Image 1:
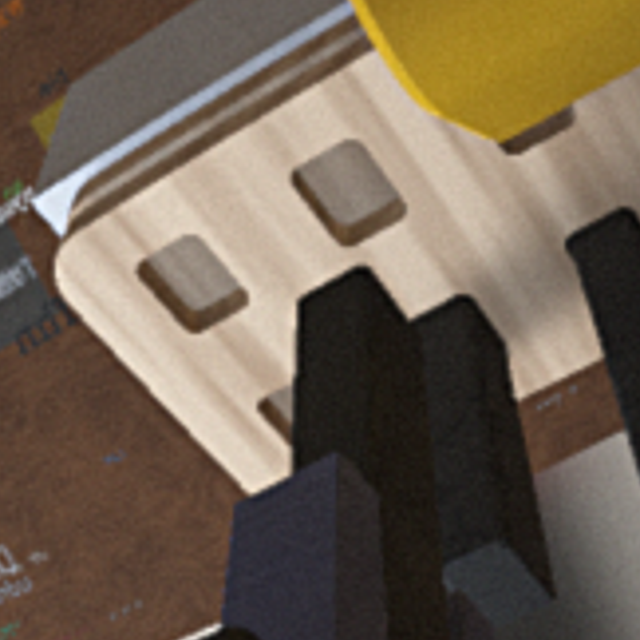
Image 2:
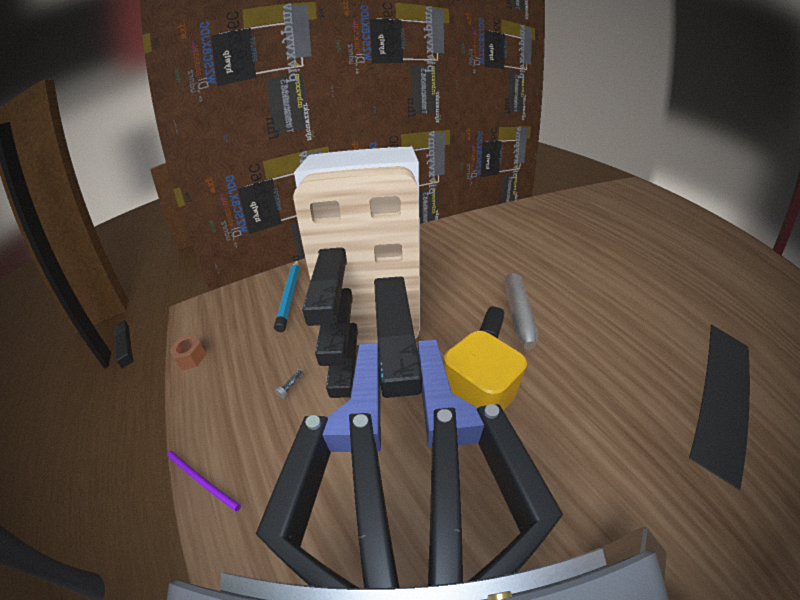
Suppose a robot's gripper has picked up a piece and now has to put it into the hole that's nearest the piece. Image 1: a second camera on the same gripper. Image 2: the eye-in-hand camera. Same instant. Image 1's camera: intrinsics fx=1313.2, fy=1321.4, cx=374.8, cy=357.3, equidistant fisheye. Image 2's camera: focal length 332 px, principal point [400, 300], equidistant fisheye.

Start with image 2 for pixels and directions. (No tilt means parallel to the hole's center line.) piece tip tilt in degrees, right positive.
-3
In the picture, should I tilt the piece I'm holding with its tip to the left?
No
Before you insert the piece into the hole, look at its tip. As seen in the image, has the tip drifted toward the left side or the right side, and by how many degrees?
The left side, 3 degrees
